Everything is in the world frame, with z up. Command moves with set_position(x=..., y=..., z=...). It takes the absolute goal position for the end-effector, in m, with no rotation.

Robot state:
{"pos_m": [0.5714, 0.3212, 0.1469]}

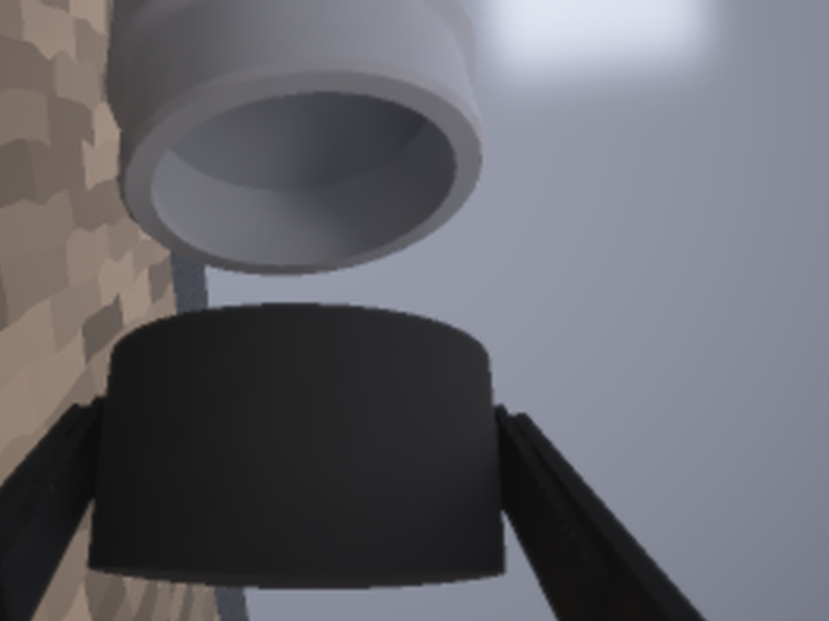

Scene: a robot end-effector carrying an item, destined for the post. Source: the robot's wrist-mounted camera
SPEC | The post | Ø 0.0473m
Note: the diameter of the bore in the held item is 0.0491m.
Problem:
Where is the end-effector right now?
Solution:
[0.5714, 0.3212, 0.1469]
